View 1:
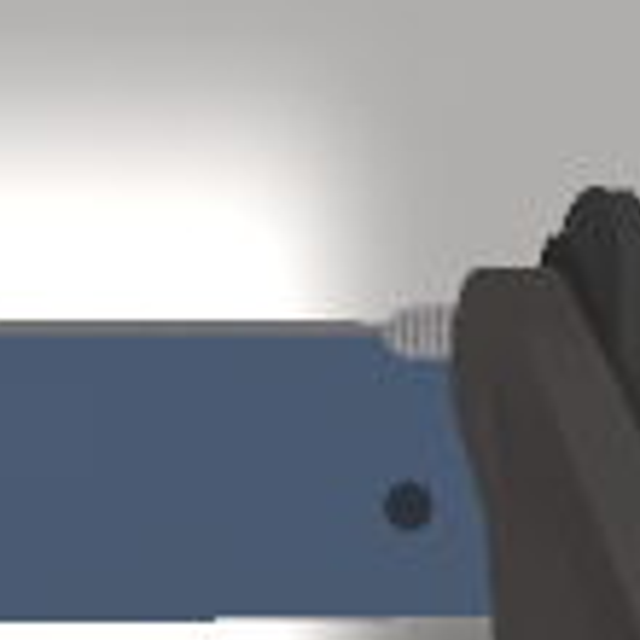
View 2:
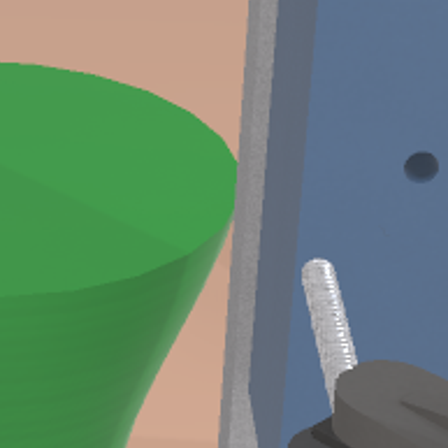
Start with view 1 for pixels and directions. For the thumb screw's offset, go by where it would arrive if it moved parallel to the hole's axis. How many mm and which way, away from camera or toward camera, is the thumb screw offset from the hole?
6.3 mm toward the camera.
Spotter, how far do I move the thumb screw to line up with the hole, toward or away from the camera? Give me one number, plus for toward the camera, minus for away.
-6.3 mm
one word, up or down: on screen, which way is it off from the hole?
up
